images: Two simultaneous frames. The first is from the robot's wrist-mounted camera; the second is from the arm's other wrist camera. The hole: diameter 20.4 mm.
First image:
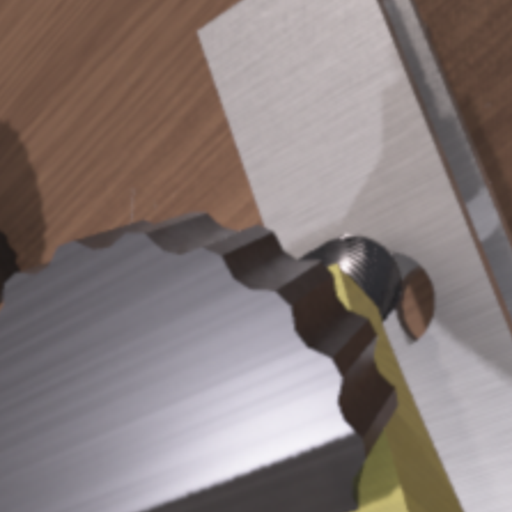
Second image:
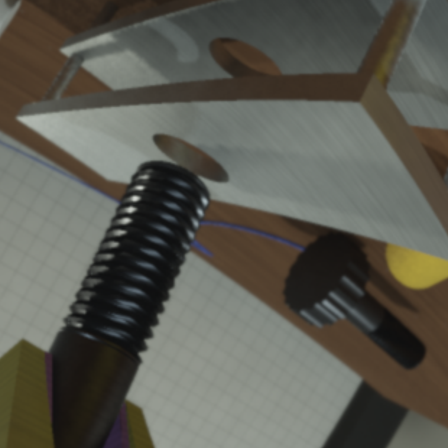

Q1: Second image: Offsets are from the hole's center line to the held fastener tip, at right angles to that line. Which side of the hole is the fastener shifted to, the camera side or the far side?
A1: The far side, 6.0 mm.

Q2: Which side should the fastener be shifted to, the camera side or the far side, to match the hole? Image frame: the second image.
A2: The camera side, 6.0 mm.

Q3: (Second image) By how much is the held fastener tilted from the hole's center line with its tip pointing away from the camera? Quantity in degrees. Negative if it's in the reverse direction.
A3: 16.9

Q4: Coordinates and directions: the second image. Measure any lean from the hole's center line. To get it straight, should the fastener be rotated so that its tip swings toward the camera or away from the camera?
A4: Toward the camera

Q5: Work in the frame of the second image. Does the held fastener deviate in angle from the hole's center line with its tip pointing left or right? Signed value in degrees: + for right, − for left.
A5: -5.4

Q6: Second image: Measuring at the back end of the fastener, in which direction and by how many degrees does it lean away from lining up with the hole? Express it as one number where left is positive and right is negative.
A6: -5.4°
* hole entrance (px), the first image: (387, 301)
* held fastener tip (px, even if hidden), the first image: (355, 281)
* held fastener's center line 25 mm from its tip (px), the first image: (320, 310)
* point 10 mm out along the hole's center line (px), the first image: (367, 300)
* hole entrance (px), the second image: (190, 158)
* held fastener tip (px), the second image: (173, 184)
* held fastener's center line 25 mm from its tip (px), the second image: (134, 271)
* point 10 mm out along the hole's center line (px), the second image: (169, 194)
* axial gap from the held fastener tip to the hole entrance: 6.1 mm
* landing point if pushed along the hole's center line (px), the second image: (185, 163)
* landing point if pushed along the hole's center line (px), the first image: (367, 282)

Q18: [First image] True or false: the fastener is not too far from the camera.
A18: False

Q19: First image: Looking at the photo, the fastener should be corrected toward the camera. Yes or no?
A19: Yes
